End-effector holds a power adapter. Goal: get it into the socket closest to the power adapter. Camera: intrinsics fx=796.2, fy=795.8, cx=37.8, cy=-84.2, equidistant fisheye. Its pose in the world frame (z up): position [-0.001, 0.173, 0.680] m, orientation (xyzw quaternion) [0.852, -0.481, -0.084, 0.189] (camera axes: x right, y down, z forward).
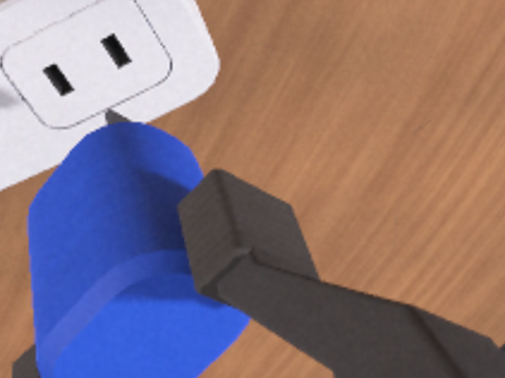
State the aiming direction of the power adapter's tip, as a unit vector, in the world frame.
[-0.14, -0.07, -0.99]
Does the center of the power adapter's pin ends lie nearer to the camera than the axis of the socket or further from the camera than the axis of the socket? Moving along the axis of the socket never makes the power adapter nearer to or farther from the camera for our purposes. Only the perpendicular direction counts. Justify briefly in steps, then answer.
Tip at (100, 144), socket at (87, 65)
Gap along the axis ≈ 16.3 mm
Pushed straight in, it lands at (91, 91)
Its miss has a component of 25.9 px further from the camera
Scale that way ≈ 4.13 px/mm
Offset = 25.9 / 4.13 = 6.3 mm
=> Further
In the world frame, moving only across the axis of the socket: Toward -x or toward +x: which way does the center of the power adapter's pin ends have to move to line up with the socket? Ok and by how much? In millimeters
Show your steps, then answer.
Move to the right ≈ -0.1 mm, along [0.65, -0.76, 0.00]
Move further from the camera ≈ -6.3 mm, along [-0.76, -0.65, 0.00]
x: -0.1 × 0.65 + -6.3 × -0.76 = 4.7 mm
=> +x, 4.7 mm
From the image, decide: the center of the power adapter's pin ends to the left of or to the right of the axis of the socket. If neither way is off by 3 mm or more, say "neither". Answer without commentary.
neither
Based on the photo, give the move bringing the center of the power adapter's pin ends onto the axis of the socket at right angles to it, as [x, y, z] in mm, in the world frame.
[4.7, 4.2, 0.0]
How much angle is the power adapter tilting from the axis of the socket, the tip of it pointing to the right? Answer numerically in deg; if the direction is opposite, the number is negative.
-2
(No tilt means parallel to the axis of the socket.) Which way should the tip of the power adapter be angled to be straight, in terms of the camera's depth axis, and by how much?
Toward the camera, 9°
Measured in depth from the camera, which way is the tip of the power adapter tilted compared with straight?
Away from the camera
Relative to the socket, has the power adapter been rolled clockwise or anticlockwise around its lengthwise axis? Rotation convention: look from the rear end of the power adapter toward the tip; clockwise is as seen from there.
Anticlockwise
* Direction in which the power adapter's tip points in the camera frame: [-0.05, -0.25, 0.97]
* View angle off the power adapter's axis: 32 degrees
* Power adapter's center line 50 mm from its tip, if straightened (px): (136, 376)
